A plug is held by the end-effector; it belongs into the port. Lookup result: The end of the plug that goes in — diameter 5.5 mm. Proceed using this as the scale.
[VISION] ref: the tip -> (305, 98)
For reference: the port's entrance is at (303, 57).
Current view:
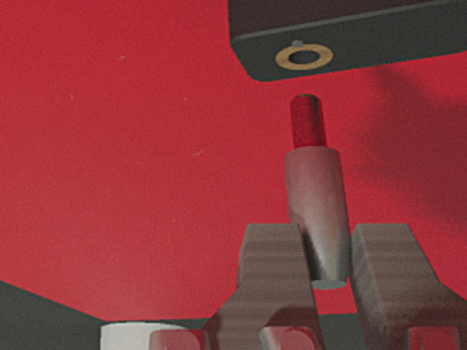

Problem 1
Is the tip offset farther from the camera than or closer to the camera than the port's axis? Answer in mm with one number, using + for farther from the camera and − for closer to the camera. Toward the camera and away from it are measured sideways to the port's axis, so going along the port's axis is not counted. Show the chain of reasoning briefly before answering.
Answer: Tip at (305, 98), port at (303, 57)
Gap along the axis ≈ 8.4 mm
Pushed straight in, it lands at (300, 56)
Its miss has a component of 0.7 px closer to the camera
Scale that way ≈ 2.54 px/mm
Offset = 0.7 / 2.54 = 0.3 mm
Answer: -0.3
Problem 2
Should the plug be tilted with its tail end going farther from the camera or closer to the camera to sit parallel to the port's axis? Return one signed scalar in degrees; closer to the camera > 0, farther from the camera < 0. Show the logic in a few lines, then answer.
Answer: If it were straight, the plug would be seen about 66° from end-on
It's seen about 63° from end-on
Its tail end leans 66 - 63 = 3° closer to the camera, so its tip points farther from the camera
Answer: -3
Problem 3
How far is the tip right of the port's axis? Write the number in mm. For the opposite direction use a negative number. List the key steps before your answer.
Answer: Tip at (305, 98), port at (303, 57)
Gap along the axis ≈ 8.4 mm
Pushed straight in, it lands at (300, 56)
Its miss has a component of 3.2 px left
Scale that way ≈ 5.7 px/mm
Offset = 3.2 / 5.7 = 0.6 mm
Answer: -0.6
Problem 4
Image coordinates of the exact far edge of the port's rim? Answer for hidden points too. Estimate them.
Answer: (304, 64)
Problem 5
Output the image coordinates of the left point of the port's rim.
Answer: (287, 58)
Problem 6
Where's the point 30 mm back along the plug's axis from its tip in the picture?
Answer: (324, 271)
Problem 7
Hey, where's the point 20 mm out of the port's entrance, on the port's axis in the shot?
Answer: (314, 161)
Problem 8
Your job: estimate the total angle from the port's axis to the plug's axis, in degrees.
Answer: 2°
